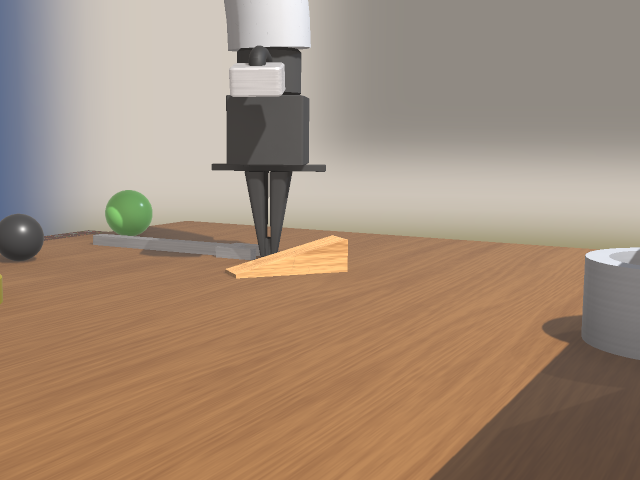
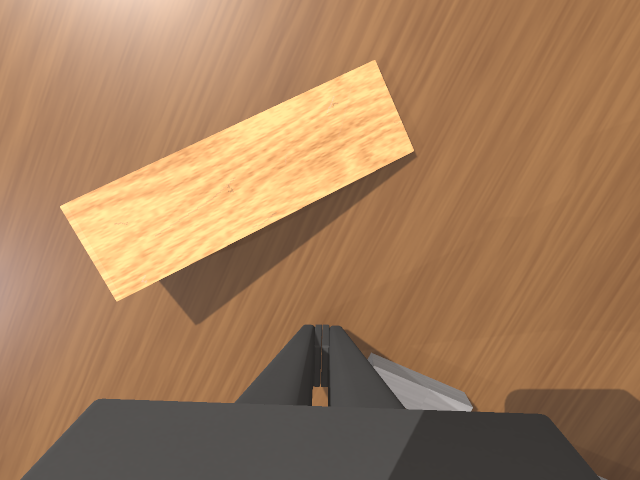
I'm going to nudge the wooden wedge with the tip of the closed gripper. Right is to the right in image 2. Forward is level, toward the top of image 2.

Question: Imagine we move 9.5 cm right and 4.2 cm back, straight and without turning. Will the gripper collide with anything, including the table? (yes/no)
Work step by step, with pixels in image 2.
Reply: Path of the gripper's tip: [321, 342] to [581, 452]
Height above the table: 0.5 cm to 0.5 cm
After 1.0 cm, a finger hits the wrench at [369, 378].
Answer: yes
